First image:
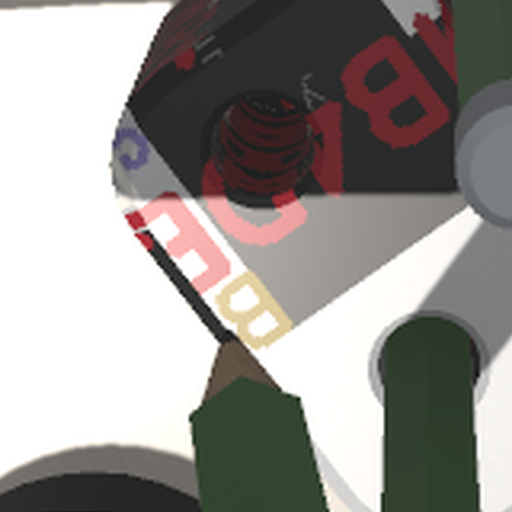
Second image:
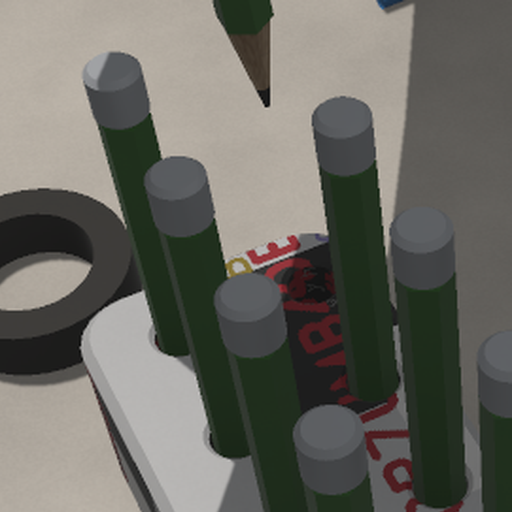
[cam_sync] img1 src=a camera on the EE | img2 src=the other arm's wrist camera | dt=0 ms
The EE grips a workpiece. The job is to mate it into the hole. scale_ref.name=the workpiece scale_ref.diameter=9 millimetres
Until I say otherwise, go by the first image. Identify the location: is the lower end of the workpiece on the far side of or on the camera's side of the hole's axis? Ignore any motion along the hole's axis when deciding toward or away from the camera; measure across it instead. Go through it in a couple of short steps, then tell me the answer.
The first image: leading end at [228, 334], hole at [262, 149]
The second image: leading end at [267, 105], hole at [311, 281]
Let g be the gap along the axis, d the offset away from the first image's camera, and s the offset to the right in the first image
s ≈ 0.3 mm
In the first image it looks 14.4 mm out along the axis: 0.27 g + 0.96 d = 14.4
In the second image it looks 29.7 mm out along the axis: 0.69 g + 0.36 d - 0.63 s = 29.7
Solving: g = 41.6 mm, d = 3.3 mm
Final answer: Far side
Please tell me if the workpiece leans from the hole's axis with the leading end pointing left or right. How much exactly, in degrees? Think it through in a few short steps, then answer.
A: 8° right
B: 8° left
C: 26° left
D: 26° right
Leading end at [228, 334]
30 mm back along its center line: [259, 490]
If it were straight, that would be at [197, 488]
The difference has a component of 60.4 px right
At about 15.14 px/mm, that's 60.4 / 15.14 = 4.0 mm
Its rear end leans asin(4.0 / 30) = 8° that way, so its leading end points left
Final answer: B
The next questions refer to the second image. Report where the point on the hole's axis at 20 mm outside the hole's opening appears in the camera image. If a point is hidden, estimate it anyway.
[299, 204]
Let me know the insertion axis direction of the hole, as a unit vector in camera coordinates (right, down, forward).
[0.02, 0.57, 0.82]
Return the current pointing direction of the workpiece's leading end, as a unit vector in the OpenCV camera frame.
[0.05, 0.46, 0.89]
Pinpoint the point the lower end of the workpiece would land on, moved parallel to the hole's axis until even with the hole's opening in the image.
[296, 278]
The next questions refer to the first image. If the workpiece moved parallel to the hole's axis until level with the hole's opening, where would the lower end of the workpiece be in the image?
[259, 182]
